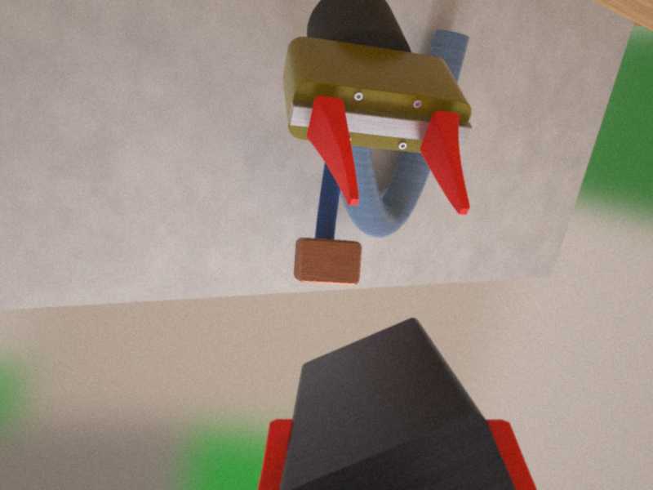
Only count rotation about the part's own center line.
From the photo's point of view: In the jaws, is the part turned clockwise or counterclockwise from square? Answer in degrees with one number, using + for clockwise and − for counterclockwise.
-23
